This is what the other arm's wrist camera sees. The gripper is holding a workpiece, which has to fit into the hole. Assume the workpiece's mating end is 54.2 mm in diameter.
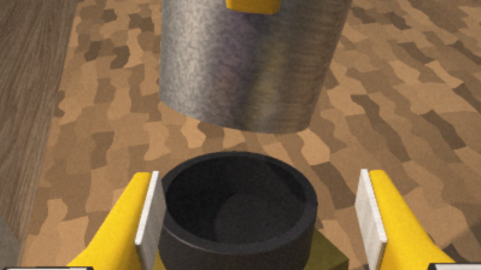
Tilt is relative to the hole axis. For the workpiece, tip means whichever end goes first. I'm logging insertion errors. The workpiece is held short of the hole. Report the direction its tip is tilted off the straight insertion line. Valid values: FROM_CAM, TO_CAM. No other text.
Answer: TO_CAM
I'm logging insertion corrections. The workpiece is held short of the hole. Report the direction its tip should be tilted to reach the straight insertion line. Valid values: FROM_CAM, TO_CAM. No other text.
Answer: FROM_CAM
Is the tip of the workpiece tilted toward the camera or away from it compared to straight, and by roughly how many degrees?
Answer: Toward the camera, 13°
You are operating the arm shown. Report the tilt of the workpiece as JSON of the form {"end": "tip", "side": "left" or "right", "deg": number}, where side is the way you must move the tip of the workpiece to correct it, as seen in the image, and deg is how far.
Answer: {"end": "tip", "side": "right", "deg": 9}
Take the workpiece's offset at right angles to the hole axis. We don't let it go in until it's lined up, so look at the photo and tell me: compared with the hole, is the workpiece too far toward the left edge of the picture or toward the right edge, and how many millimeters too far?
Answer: Toward the left edge, 1.3 mm
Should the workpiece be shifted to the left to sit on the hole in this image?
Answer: No
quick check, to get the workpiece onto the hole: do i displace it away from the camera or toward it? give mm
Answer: toward the camera, 2.8 mm
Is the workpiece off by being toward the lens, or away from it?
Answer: Away from the lens, 2.8 mm.
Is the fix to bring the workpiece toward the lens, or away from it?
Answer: Toward the lens, 2.8 mm.
